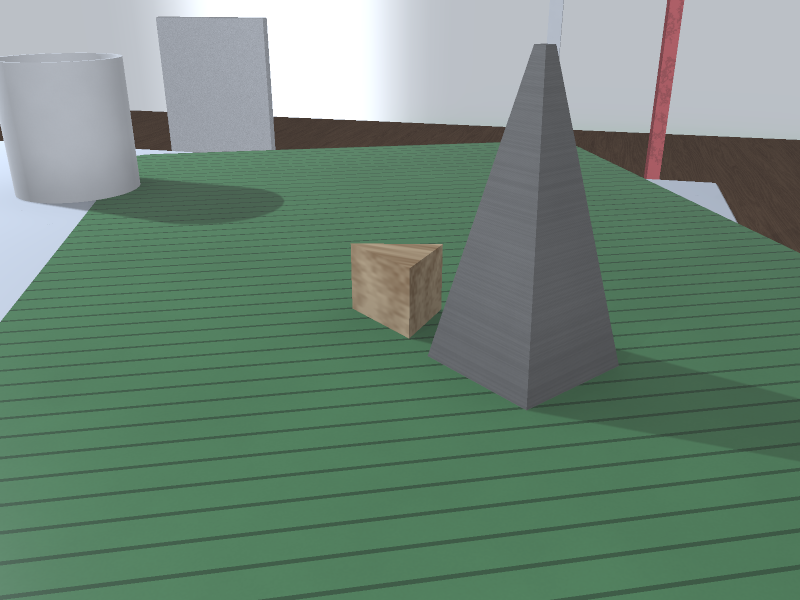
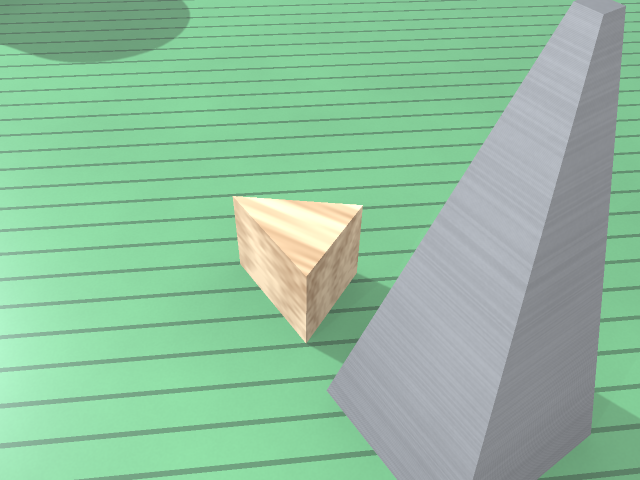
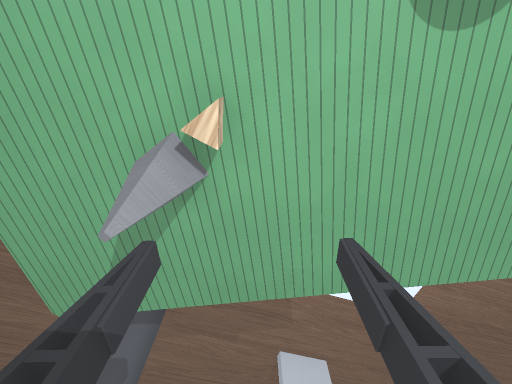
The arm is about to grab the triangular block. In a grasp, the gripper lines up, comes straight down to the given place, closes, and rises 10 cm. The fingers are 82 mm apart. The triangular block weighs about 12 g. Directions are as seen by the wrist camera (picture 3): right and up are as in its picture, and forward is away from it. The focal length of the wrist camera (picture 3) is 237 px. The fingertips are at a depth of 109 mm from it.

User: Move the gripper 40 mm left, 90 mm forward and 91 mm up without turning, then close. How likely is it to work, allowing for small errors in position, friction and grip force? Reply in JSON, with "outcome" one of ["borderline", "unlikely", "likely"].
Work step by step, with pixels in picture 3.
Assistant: Open fingertips: [155, 117] and [253, 115]
Their height above the table: 18 mm
Way in: clear.
The fingers overlap it by 13 mm from their tips.
Width at the pads: 24 mm
Once gripped, the pads press on it about 25° from head-on.
Weight: about 12 g
Center of mass: [208, 124], 7 mm horizontally from the middle of where it's gripped
The pads can hold that.
Answer: {"outcome": "likely"}

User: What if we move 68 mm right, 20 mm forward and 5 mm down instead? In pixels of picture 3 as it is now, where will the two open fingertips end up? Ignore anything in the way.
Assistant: [298, 252] and [449, 250]

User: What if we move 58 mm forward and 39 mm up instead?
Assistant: [192, 176] and [309, 174]

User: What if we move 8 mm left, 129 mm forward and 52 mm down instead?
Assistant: [203, 271] and [285, 270]

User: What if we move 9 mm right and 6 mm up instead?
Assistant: [178, 238] and [357, 236]
